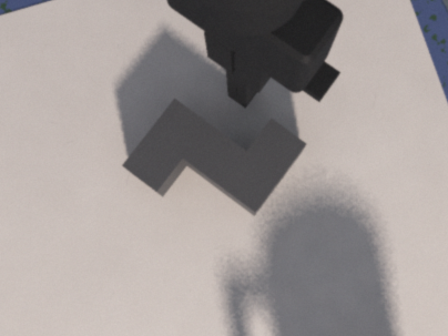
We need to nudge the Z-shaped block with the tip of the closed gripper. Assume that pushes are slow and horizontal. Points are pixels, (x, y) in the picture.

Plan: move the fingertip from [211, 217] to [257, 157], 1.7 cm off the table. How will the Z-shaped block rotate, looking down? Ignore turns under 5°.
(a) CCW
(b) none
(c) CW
a
